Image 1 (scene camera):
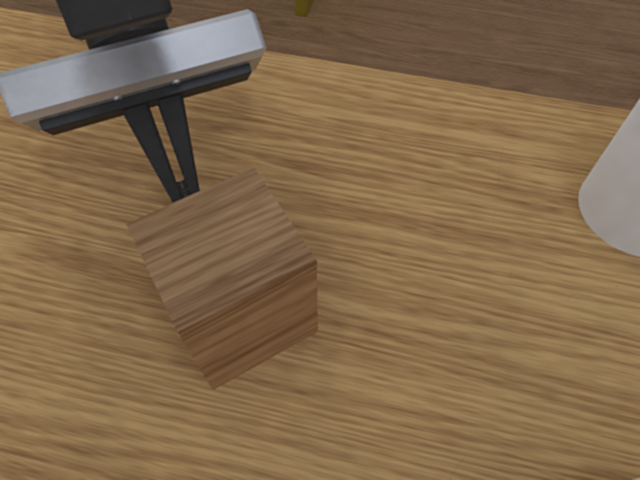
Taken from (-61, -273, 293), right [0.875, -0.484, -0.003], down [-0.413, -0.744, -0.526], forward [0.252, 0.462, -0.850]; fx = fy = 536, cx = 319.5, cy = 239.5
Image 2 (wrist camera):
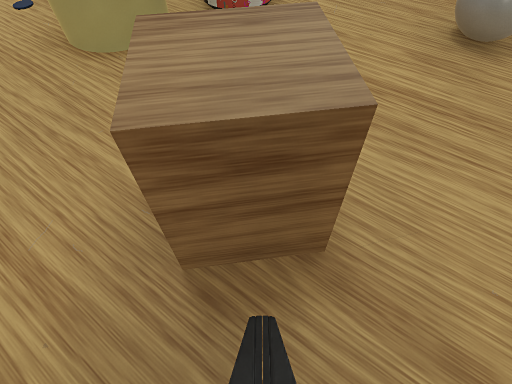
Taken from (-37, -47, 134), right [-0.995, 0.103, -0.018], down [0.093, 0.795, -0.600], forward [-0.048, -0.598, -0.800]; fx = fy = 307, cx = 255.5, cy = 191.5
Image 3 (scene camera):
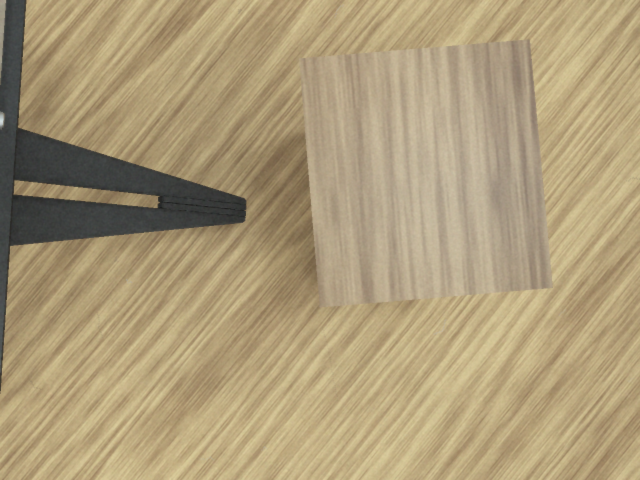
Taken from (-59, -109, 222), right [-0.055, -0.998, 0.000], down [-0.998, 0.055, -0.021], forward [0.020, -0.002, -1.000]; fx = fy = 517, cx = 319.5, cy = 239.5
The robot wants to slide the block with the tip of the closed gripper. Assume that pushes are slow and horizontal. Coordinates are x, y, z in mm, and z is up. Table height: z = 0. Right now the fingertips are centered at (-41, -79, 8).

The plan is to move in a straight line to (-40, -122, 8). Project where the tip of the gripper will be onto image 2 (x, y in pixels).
(249, 224)

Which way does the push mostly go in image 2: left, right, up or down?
up

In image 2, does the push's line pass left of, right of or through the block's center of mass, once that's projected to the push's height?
Through it

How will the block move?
It slides along with almost no turn.
